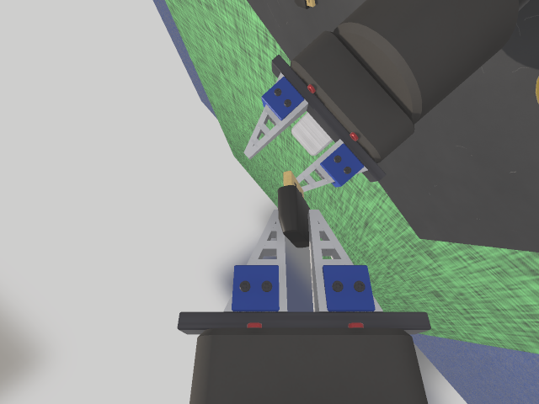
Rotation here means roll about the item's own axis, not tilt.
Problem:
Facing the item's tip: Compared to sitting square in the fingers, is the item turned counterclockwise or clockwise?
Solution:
Clockwise
